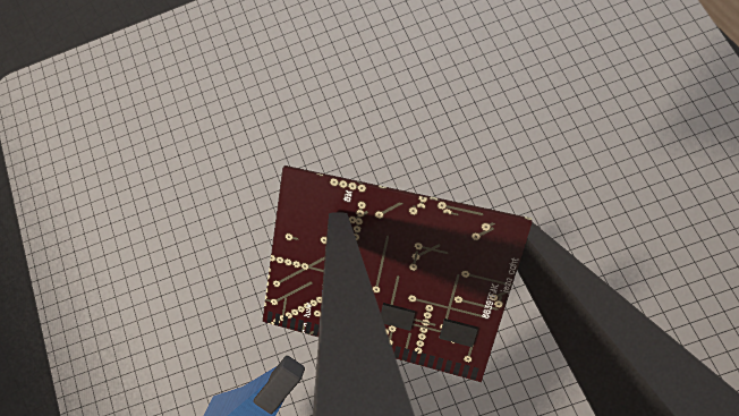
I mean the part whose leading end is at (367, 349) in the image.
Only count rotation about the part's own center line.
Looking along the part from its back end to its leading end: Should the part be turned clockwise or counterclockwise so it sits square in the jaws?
Counterclockwise
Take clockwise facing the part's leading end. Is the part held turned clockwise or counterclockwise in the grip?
Counterclockwise
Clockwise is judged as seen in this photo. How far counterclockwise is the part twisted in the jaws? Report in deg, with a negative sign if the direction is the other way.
-17
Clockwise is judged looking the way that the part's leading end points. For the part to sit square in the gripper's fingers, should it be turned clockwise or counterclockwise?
Counterclockwise
